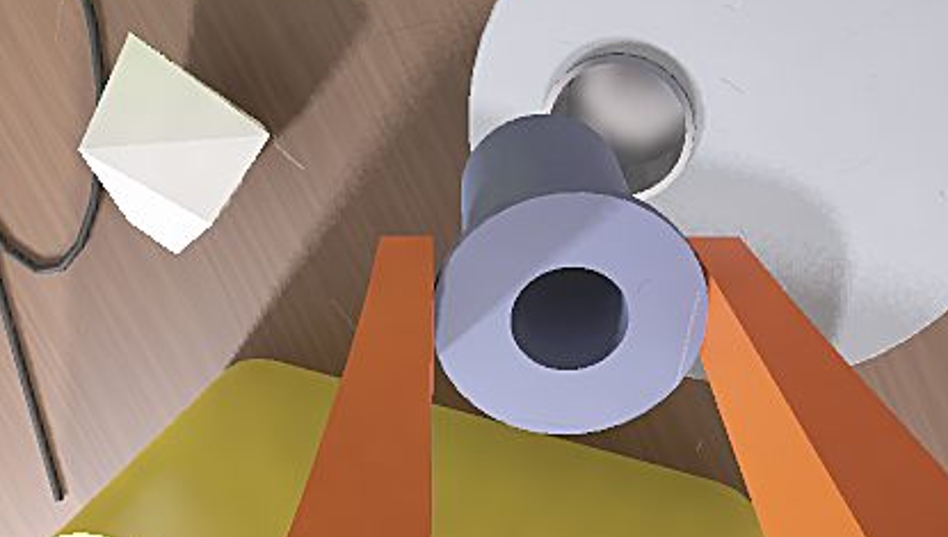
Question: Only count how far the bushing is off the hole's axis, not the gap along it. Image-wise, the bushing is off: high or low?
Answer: High

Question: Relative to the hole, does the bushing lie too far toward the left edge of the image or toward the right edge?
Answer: It lies too far toward the left edge.

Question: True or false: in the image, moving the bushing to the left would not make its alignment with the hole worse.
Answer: False

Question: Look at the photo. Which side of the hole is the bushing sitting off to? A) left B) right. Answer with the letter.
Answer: A

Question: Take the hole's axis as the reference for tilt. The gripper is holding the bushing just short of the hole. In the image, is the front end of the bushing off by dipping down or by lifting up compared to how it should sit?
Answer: up

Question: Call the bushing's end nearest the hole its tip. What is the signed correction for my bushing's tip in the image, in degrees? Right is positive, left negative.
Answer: 15°

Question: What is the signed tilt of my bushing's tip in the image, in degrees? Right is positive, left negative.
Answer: -15°

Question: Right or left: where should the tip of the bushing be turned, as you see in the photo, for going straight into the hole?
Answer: right
